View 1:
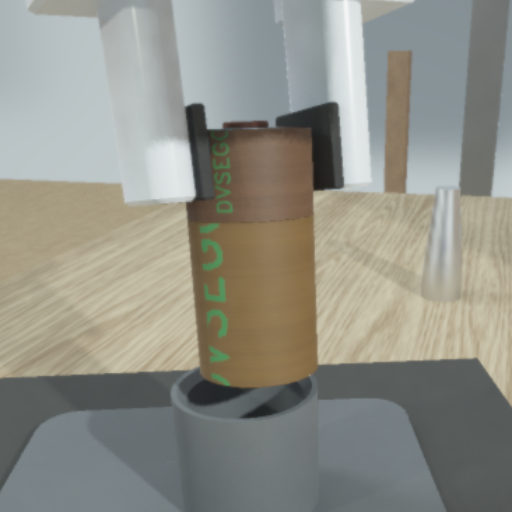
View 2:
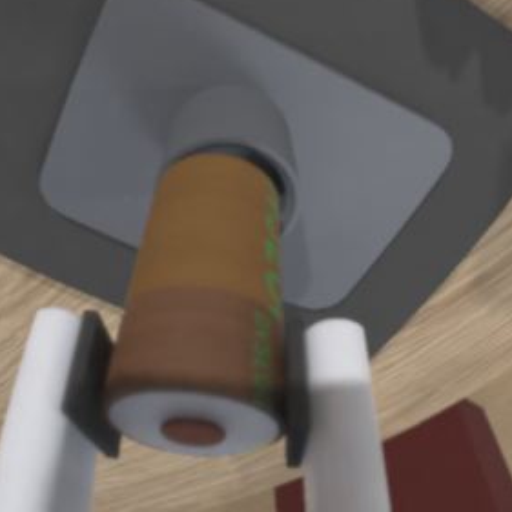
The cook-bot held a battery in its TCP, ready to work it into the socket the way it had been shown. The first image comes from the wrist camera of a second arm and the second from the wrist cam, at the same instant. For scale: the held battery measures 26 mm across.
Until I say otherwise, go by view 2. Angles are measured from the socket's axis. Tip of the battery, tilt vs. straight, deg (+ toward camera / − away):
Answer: 6°
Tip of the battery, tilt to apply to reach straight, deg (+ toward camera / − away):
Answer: -6°
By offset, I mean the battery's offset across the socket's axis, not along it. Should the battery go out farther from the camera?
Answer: Yes
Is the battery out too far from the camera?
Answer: No
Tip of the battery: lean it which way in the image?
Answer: Left
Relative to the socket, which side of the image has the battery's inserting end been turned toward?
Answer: Right
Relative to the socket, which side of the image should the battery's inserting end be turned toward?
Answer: Left
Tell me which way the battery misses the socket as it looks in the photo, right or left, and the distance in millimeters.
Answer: Left, 2.4 millimeters
